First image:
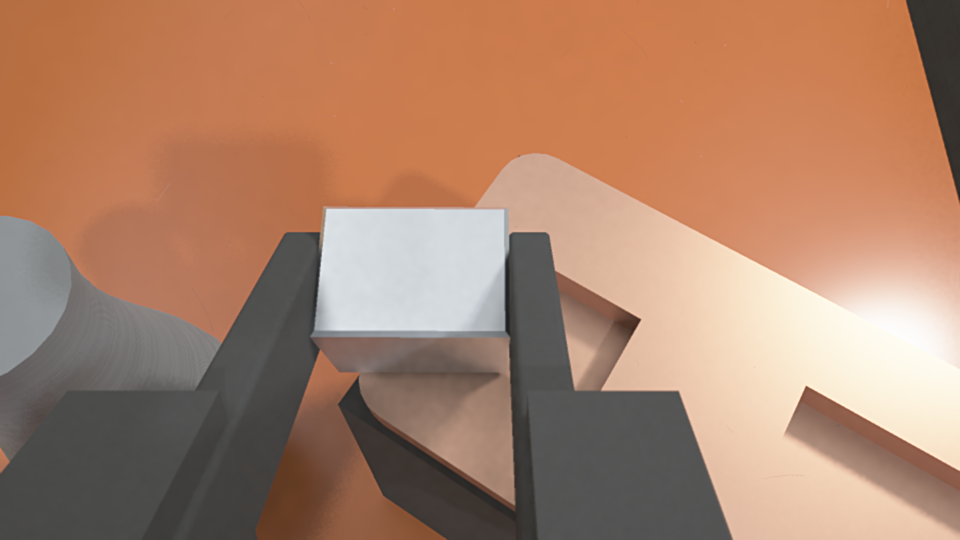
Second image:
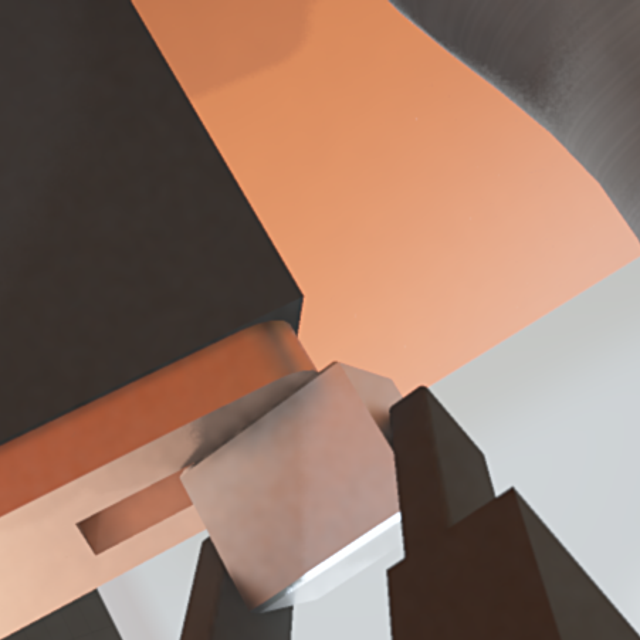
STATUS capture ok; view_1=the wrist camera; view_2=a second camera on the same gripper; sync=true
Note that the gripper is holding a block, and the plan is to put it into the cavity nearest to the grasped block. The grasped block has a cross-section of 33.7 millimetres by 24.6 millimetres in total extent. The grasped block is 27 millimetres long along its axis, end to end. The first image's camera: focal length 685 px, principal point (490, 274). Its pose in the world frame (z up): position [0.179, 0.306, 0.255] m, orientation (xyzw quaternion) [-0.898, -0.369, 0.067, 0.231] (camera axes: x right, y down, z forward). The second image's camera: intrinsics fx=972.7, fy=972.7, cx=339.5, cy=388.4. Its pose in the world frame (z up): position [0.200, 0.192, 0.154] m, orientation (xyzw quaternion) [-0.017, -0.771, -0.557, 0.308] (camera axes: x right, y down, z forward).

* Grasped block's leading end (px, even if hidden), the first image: (424, 316)
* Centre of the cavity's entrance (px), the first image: (538, 326)
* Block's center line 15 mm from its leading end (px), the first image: (418, 291)
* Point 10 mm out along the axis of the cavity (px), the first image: (542, 309)
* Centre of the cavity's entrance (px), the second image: (177, 493)
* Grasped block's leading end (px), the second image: (287, 422)
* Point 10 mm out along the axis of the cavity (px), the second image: (203, 542)
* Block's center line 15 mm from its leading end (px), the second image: (329, 495)
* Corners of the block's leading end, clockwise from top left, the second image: (184, 470), (333, 360), (383, 377), (248, 473)
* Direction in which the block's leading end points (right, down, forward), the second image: [-0.49, -0.82, 0.30]
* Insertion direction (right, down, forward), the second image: [-0.50, -0.82, 0.26]
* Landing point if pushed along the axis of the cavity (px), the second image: (285, 419)
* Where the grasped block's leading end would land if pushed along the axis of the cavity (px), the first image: (425, 317)
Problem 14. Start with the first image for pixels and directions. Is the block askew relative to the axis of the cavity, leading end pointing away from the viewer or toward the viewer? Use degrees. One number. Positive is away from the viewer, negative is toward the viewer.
2.1
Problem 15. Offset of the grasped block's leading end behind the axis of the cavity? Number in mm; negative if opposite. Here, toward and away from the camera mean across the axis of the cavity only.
2
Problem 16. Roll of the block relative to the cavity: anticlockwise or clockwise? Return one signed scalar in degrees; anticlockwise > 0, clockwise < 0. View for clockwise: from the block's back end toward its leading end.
32.2
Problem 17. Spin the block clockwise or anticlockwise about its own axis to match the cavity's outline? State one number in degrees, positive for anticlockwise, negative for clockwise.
-32.2
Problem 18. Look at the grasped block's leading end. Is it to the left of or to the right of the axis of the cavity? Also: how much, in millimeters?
Left, 24 mm
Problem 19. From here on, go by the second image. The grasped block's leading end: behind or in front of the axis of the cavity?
In front
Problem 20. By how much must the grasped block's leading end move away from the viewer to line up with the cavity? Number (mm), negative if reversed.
8
